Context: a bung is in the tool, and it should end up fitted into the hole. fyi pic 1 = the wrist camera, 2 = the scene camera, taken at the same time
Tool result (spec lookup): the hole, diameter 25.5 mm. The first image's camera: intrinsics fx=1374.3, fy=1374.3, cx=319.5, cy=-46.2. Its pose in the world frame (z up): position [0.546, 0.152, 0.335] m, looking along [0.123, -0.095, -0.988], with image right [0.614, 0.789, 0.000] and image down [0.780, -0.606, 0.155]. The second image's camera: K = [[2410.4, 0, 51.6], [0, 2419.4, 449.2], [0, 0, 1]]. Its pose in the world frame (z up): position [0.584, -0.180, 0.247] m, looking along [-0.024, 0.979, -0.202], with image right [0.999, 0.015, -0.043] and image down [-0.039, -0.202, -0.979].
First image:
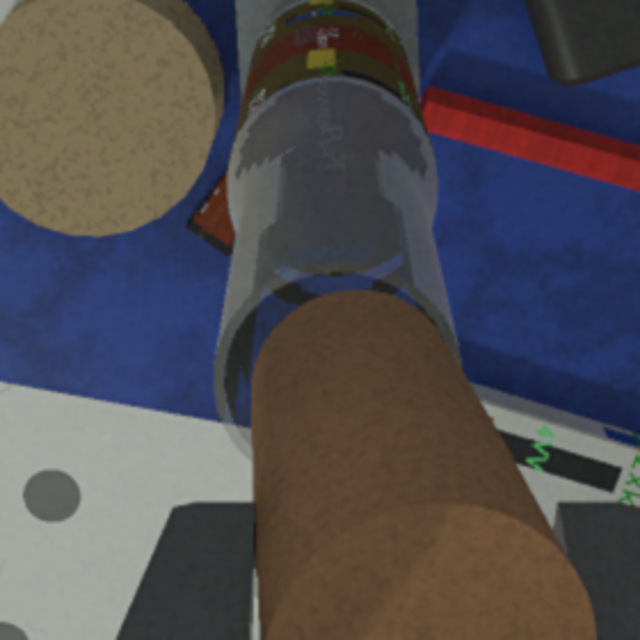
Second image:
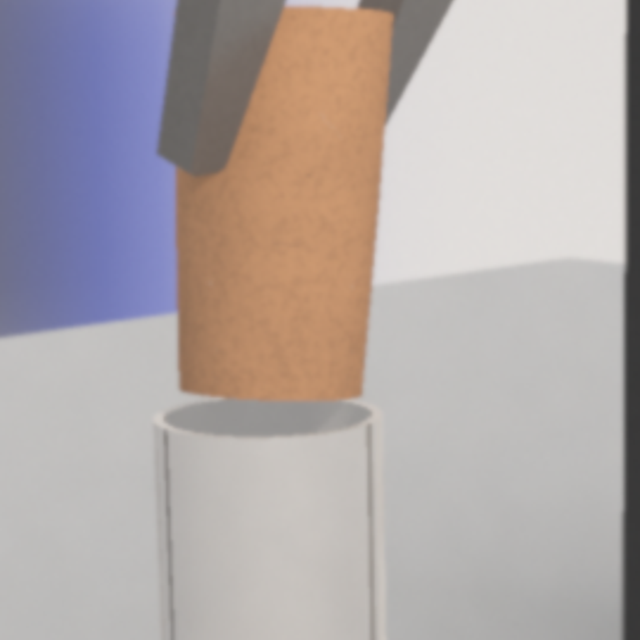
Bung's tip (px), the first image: (352,386)
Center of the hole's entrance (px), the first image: (337,380)
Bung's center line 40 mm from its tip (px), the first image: (418,614)
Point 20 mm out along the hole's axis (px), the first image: (340,475)
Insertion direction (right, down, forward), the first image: [0.00, -0.16, 0.99]
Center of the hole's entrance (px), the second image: (267,415)
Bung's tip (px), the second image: (270,392)
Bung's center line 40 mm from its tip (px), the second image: (281,61)
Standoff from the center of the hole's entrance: 3 mm
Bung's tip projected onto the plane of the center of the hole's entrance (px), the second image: (270,412)
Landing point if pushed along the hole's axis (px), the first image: (352,375)
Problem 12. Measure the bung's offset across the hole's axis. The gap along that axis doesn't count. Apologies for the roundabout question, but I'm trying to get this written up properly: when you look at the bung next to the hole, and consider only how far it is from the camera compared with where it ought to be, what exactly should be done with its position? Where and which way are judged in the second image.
Move it closer to the camera
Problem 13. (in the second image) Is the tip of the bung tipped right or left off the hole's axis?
Left
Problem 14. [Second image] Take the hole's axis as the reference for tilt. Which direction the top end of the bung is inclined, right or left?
It is inclined to the right.
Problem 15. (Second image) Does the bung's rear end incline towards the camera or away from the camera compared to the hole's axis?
Away
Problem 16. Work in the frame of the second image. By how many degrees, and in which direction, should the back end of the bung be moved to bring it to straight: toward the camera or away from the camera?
5°, toward the camera
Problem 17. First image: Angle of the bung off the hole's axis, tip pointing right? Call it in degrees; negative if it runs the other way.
-6
